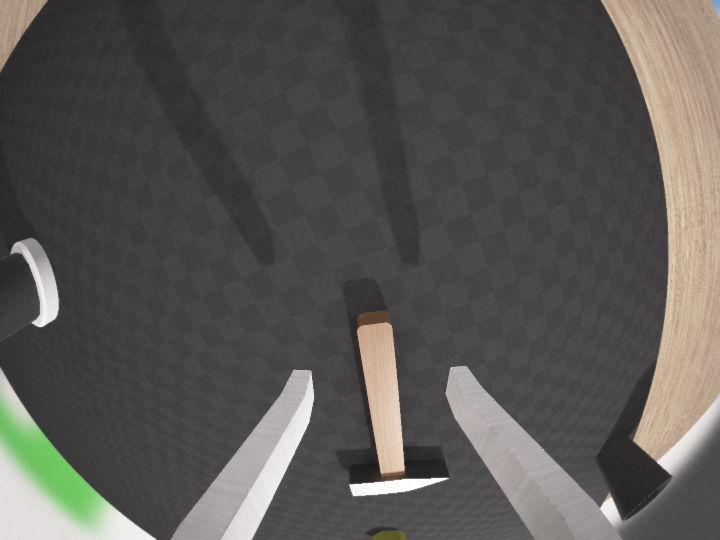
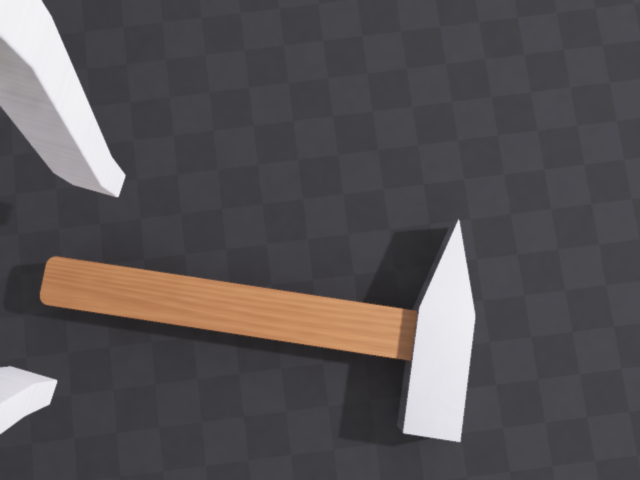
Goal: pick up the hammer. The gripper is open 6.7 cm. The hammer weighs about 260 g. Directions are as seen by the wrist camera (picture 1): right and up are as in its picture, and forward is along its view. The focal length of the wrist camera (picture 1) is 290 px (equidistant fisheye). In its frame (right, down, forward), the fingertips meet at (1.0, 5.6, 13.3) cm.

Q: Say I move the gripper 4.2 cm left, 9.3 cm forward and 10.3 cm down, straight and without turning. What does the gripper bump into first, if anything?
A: The hammer

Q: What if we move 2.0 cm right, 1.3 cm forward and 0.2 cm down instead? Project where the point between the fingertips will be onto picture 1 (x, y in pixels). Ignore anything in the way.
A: (417, 377)

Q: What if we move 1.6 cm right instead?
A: (413, 383)

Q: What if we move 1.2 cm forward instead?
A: (379, 376)

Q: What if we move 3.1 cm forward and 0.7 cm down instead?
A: (377, 376)

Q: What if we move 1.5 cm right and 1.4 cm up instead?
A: (412, 356)

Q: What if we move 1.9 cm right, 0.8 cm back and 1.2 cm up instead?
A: (424, 366)
